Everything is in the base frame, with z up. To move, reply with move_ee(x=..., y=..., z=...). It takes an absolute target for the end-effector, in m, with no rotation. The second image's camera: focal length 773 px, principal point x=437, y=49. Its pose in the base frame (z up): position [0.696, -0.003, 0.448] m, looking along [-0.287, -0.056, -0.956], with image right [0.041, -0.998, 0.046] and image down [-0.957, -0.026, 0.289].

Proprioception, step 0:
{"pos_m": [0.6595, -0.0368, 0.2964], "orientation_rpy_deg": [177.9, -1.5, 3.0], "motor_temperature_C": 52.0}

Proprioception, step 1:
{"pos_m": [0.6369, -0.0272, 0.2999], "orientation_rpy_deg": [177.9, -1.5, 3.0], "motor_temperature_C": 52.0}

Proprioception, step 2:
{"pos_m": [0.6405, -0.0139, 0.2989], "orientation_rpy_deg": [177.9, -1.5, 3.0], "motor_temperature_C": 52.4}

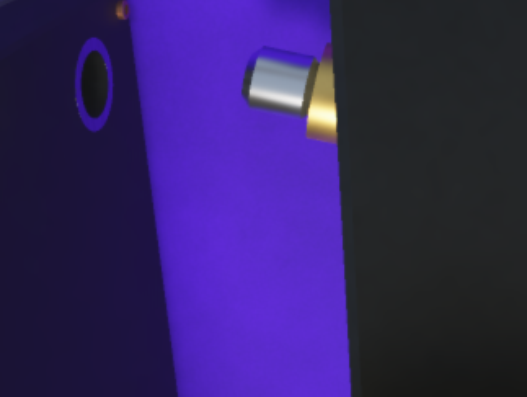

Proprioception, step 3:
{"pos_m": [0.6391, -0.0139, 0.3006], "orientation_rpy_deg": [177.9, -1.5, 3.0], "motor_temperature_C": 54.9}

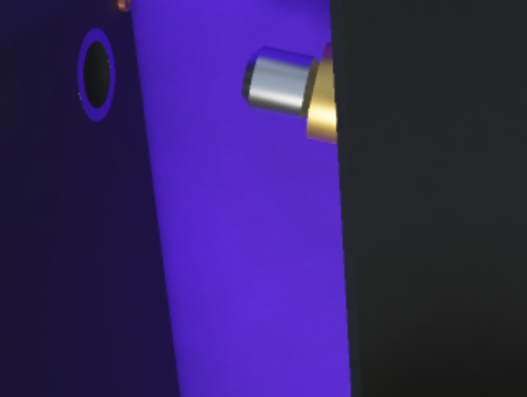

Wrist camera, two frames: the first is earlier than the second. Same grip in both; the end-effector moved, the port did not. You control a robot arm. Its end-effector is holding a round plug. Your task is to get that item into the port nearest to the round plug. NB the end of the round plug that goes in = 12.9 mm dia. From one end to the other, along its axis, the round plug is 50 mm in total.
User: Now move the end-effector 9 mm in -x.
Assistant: move_ee(x=0.6301, y=-0.0139, z=0.3006)
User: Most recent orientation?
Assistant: [177.9, -1.5, 3.0]
